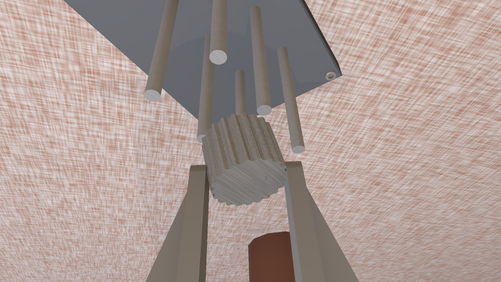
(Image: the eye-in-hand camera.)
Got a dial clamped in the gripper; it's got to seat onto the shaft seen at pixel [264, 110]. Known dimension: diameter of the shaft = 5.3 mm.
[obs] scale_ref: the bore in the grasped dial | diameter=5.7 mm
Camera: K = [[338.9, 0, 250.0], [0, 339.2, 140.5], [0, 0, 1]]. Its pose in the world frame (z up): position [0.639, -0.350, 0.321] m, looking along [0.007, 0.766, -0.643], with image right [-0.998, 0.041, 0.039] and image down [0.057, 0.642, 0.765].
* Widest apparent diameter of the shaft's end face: 15 px
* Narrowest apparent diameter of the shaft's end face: 11 px
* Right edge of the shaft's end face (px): (271, 109)
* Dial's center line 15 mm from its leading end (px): (247, 175)
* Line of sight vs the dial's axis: 49.5°

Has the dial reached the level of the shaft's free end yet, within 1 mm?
No
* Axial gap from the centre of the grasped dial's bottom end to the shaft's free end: 12.8 mm
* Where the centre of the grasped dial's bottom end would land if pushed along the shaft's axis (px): (236, 112)

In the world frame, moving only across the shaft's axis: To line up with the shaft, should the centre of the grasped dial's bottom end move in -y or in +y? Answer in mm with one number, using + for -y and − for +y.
0.0

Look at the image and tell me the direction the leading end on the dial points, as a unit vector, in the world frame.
[0.20, 0.01, -0.98]

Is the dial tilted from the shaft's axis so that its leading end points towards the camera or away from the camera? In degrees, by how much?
Away, 0.5°

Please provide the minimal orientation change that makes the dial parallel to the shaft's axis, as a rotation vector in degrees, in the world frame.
[0, 12, 0]

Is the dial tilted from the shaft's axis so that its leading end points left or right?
Left

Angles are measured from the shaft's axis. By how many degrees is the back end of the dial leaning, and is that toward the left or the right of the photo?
11.7°, toward the right.
